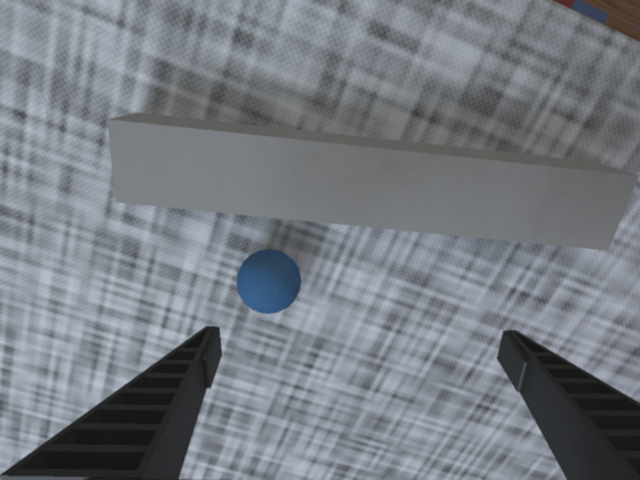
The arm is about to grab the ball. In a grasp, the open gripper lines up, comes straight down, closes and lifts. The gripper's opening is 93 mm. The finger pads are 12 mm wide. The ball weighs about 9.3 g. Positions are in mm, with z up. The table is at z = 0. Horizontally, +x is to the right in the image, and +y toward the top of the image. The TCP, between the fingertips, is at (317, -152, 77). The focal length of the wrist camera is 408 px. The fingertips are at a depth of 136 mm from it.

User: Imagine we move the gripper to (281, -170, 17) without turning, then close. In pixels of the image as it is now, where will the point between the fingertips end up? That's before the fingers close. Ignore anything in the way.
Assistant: (273, 296)

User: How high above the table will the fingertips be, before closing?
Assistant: 17 mm

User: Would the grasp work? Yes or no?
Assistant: Yes

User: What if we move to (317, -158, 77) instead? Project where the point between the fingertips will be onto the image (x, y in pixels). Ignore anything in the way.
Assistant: (359, 357)

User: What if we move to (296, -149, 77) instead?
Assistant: (296, 335)
